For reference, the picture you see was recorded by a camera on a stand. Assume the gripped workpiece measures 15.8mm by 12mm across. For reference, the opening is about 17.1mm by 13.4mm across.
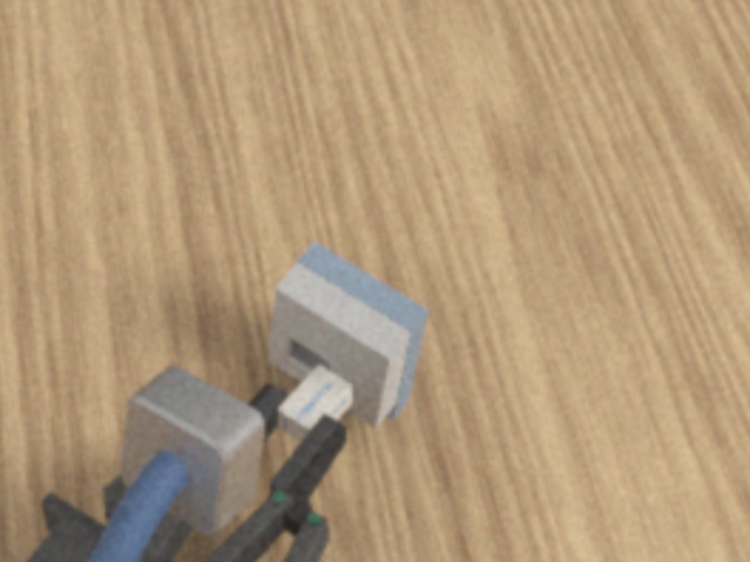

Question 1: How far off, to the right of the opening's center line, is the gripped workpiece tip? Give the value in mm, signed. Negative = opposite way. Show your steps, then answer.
Tip at (335, 383), opening at (307, 360)
Gap along the axis ≈ 1.8 mm
Pushed straight in, it lands at (338, 380)
Its miss has a component of 36.3 px right
Scale that way ≈ 2.65 px/mm
Offset = 36.3 / 2.65 = 13.7 mm
Answer: 13.7

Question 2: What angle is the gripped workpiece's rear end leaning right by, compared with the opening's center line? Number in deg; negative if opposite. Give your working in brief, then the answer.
Tip at (335, 383)
20 mm back along its center line: (303, 418)
If it were straight, that would be at (306, 420)
The difference has a component of 3.4 px left
At about 2.72 px/mm, that's 3.4 / 2.72 = 1.2 mm
Its rear end leans asin(1.2 / 20) = 3° that way, so its tip points right
Answer: -3
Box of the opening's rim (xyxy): [288, 339, 327, 381]
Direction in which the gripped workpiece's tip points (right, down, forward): [0.62, -0.53, 0.58]
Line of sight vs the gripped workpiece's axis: 61°
